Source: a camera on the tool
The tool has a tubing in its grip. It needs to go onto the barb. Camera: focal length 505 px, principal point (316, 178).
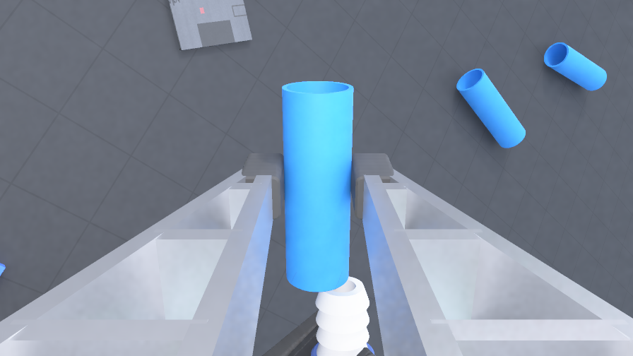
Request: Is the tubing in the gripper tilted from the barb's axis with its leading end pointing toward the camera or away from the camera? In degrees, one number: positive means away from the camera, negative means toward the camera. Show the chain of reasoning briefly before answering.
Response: Leading end at (317, 275)
50 mm back along its center line: (317, 91)
If it were straight, that would be at (313, 89)
The difference has a component of 1.8 px toward the camera
At about 0.46 px/mm, that's 1.8 / 0.46 = 3.9 mm
Its rear end leans asin(3.9 / 50) = 4° that way, so its leading end points away from the camera
So: 4
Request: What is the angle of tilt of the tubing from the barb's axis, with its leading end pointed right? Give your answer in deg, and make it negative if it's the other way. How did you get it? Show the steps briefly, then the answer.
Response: Leading end at (317, 275)
50 mm back along its center line: (317, 91)
If it were straight, that would be at (313, 89)
The difference has a component of 4.3 px right
At about 4.16 px/mm, that's 4.3 / 4.16 = 1.0 mm
Its rear end leans asin(1.0 / 50) = 1° that way, so its leading end points left
So: -1
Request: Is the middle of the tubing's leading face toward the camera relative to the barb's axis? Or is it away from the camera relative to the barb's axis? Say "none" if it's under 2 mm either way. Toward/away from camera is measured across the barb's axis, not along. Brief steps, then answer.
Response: Leading end at (317, 275), barb at (342, 285)
Gap along the axis ≈ 0.8 mm
Pushed straight on, it lands at (317, 278)
Its miss has a component of 8.0 px away from the camera
Scale that way ≈ 1.77 px/mm
Offset = 8.0 / 1.77 = 4.5 mm
So: Away
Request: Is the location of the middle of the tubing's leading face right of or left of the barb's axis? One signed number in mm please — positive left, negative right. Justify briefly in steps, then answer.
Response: Leading end at (317, 275), barb at (342, 285)
Gap along the axis ≈ 0.8 mm
Pushed straight on, it lands at (317, 278)
Its miss has a component of 24.6 px left
Scale that way ≈ 3.75 px/mm
Offset = 24.6 / 3.75 = 6.6 mm
So: 6.6
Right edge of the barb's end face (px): (363, 285)
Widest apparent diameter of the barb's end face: 42 px
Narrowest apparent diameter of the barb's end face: 20 px
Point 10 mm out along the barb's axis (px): (342, 250)
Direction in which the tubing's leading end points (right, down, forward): [0.00, 0.94, 0.35]
